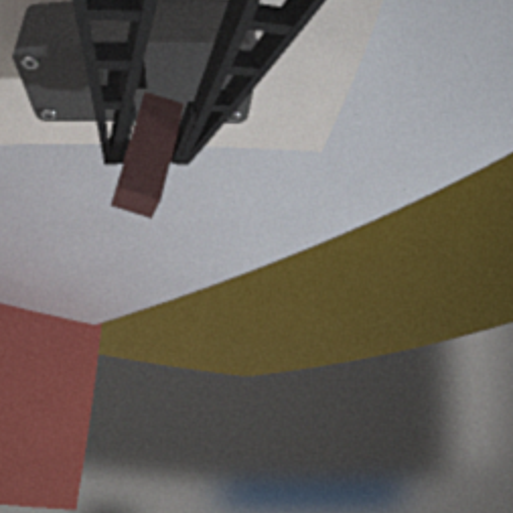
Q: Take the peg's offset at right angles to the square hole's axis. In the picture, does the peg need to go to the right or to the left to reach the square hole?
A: It needs to go to the left.
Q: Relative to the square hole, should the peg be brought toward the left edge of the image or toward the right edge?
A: It should be brought toward the left edge.
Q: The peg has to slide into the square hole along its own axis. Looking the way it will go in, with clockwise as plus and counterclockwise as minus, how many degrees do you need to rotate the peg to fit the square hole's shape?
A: -13°
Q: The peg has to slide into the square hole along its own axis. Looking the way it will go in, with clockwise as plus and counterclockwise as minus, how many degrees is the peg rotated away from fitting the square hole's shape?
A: +13°
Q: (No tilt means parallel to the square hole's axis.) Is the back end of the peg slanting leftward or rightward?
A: It slants leftward.
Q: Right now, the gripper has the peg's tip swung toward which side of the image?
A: Right
